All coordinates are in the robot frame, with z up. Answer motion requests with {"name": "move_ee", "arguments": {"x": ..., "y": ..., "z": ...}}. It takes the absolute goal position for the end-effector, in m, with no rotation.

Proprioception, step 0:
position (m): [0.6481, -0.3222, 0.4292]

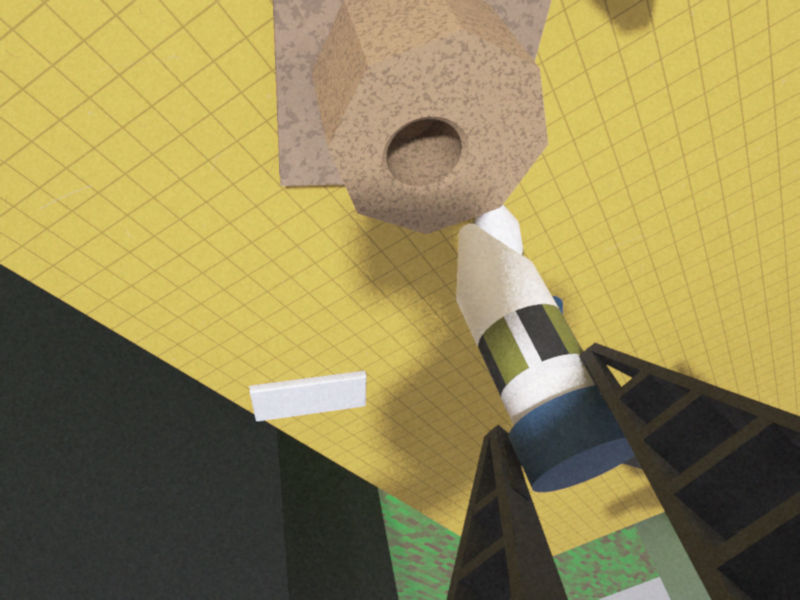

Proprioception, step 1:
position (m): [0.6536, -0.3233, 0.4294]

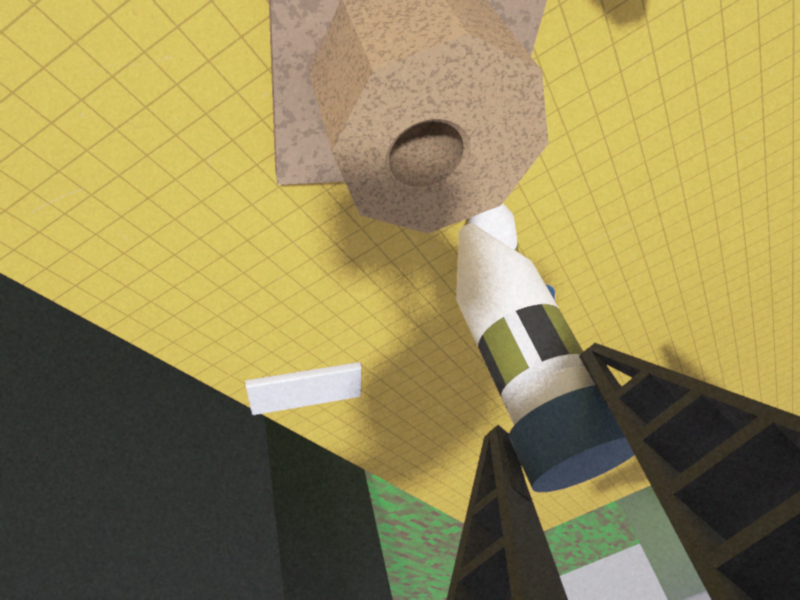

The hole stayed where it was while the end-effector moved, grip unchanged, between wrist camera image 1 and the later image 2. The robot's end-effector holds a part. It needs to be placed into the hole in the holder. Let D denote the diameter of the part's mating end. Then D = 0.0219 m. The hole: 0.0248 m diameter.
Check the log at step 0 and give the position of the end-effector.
[0.6481, -0.3222, 0.4292]
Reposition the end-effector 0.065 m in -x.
{"name": "move_ee", "arguments": {"x": 0.5886, "y": -0.3233, "z": 0.4294}}
